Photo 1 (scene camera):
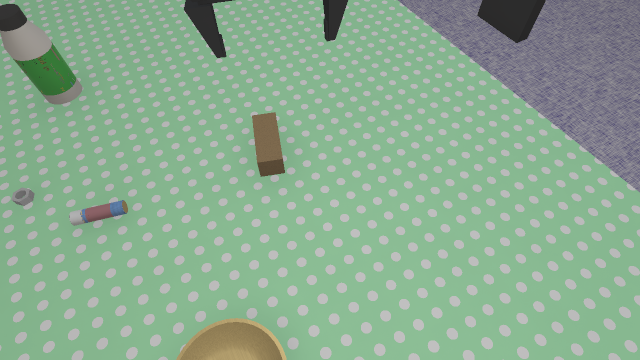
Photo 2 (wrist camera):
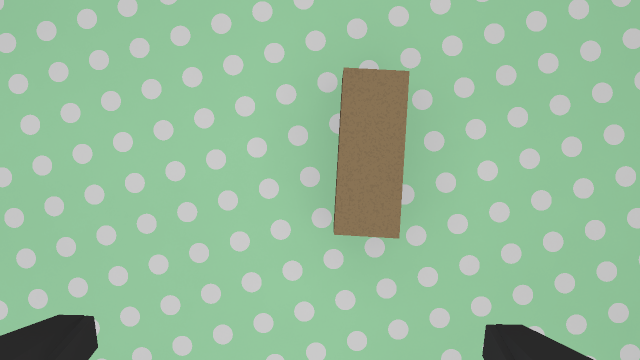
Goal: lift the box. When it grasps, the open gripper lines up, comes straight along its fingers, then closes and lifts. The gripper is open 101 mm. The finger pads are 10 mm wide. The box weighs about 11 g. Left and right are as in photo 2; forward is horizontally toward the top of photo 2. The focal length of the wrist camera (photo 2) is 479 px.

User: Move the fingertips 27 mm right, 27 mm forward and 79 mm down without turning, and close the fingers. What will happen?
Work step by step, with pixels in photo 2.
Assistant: Open fingertips: (248, 207) and (487, 211)
Their height above the table: 17 mm
Way in: clear.
The fingers overlap it by 10 mm from their tips.
Width at the pads: 26 mm
Once gripped, the pads press on it head-on.
Weight: about 11 g
Center of mass: (369, 154)
The pads can hold that.
Answer: It's held firmly, and lifts cleanly.
